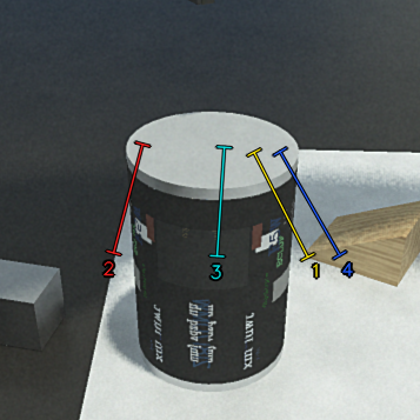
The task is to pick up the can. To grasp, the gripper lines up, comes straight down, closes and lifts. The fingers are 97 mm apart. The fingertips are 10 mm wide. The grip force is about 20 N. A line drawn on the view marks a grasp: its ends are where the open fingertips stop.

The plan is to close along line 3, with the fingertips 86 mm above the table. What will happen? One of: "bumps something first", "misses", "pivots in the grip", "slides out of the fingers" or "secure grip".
secure grip
